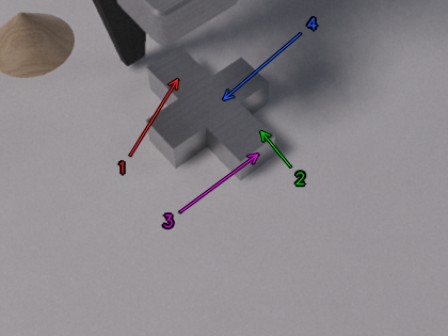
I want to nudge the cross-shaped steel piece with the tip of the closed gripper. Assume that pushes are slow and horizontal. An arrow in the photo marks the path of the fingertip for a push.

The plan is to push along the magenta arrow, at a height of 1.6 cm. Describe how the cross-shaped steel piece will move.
It slides, and turns counterclockwise by about 20° (seen from above).
